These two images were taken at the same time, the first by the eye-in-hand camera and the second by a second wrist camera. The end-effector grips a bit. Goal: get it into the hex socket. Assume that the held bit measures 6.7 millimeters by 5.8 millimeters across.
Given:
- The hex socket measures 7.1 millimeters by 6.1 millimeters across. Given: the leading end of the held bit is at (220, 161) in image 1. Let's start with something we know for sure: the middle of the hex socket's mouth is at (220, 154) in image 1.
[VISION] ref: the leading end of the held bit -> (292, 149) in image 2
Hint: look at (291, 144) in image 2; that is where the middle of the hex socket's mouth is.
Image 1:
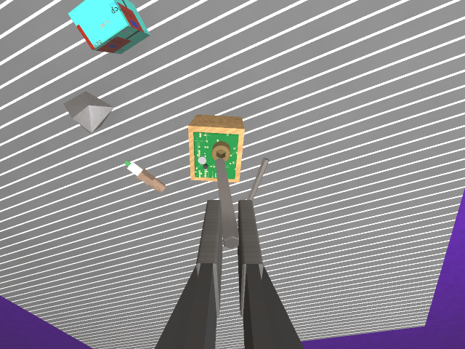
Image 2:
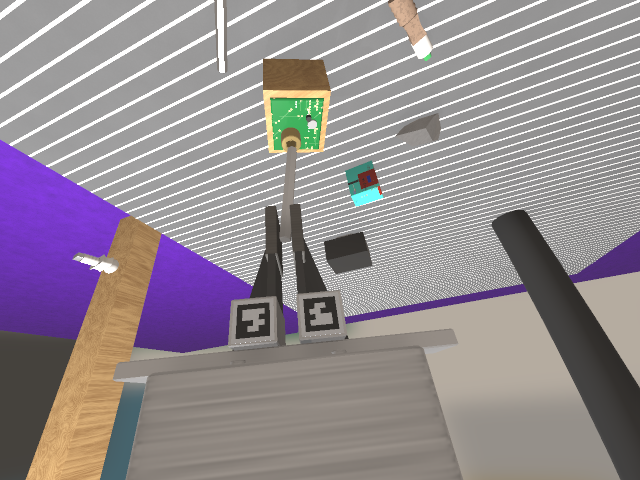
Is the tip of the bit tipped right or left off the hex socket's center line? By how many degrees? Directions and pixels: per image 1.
left, 6°

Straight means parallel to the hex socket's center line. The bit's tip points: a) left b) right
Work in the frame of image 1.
a

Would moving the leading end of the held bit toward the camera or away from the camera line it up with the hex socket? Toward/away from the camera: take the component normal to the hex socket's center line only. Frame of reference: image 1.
toward

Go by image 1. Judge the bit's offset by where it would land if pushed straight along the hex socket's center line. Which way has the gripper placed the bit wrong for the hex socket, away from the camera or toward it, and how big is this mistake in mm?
Away from the camera, 2.0 mm.

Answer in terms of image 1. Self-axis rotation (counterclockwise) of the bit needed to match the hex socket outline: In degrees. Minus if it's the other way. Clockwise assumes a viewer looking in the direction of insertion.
-4

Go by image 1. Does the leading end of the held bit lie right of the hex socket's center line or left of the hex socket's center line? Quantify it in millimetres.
0.0 mm

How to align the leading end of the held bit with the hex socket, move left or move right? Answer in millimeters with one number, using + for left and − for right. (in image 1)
0.0

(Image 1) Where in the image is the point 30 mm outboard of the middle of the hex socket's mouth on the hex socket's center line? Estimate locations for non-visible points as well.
(218, 175)

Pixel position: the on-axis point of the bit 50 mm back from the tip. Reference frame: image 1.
(226, 208)

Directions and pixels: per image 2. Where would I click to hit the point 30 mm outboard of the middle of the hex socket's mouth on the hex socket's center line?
(293, 176)

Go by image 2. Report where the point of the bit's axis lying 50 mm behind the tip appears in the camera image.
(287, 210)

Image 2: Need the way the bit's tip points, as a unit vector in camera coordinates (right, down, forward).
[0.02, -0.86, 0.51]

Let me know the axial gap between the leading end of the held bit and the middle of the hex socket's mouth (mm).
7.8 mm

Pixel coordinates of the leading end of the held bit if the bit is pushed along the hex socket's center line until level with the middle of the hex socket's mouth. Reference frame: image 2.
(291, 142)

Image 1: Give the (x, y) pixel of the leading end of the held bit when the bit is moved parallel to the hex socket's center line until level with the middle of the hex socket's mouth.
(220, 157)
